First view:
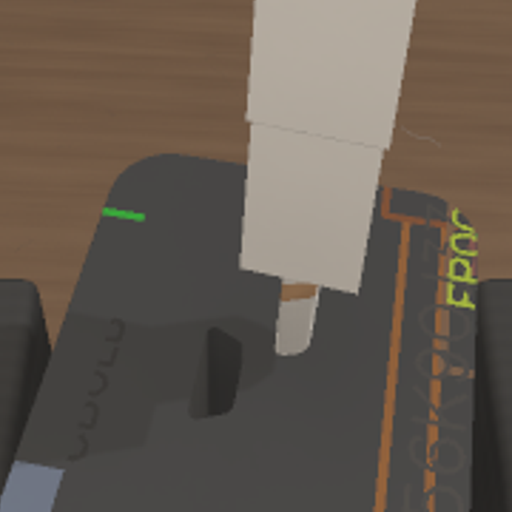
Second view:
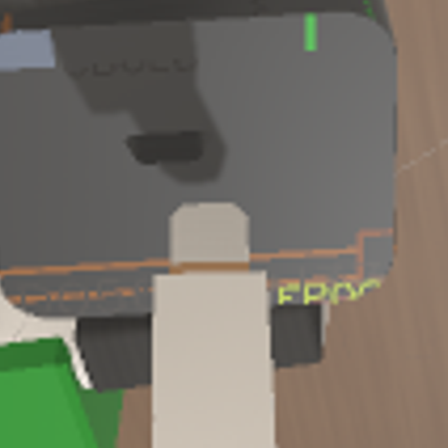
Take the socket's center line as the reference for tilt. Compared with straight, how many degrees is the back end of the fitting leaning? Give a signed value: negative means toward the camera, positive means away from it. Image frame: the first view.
-2°

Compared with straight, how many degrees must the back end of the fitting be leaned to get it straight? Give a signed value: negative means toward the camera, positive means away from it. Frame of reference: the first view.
+2°

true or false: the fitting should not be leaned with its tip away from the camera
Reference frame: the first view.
true

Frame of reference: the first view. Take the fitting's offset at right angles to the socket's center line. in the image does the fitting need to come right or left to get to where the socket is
left

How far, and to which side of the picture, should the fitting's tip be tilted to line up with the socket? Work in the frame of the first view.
2° to the right

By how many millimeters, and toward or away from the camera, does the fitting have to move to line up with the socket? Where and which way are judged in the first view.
2.5 mm toward the camera.
